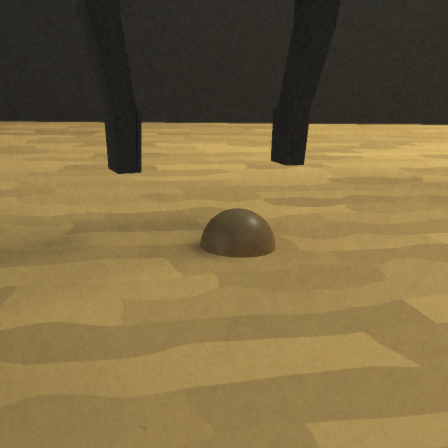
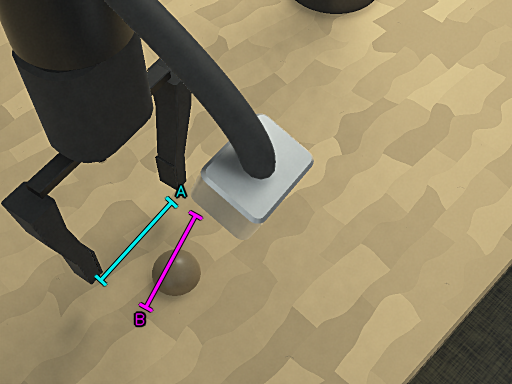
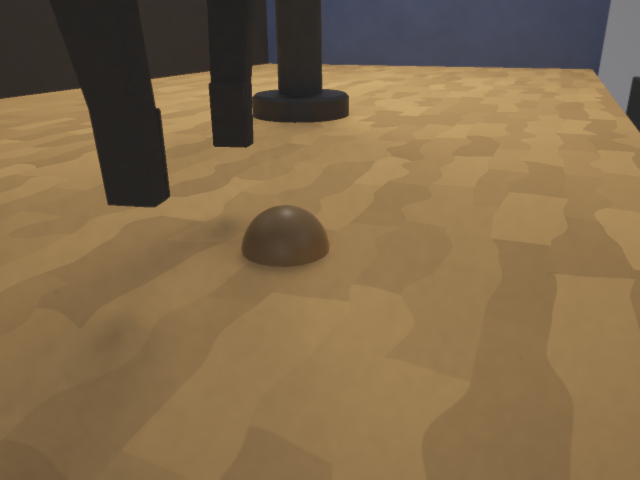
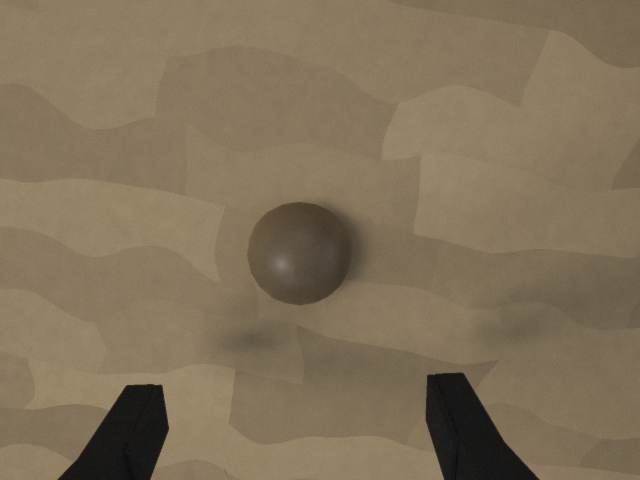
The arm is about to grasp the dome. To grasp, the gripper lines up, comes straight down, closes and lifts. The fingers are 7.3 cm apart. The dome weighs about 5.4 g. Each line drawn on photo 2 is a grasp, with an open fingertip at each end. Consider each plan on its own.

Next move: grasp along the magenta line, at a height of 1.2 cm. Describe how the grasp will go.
It slips out of the fingers as they lift.

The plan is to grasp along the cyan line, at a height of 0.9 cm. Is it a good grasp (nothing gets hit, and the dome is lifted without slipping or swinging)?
No
